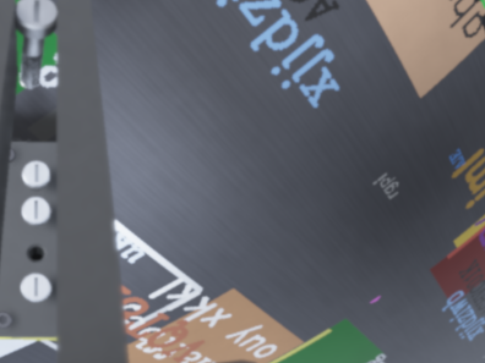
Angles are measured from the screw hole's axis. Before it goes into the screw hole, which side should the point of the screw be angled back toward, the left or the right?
It should be angled back toward the right.
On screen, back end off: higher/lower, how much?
Higher, 7°
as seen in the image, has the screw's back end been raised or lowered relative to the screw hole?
it's been raised.
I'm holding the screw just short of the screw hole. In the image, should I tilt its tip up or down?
Up
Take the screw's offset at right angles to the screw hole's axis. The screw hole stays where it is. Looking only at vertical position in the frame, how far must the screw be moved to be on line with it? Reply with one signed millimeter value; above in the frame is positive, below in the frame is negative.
-29.9 mm
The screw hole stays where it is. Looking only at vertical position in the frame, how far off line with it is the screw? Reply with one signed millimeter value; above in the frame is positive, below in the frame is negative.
+29.9 mm
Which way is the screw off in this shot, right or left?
It's off to the left.
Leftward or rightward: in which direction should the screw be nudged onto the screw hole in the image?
Rightward
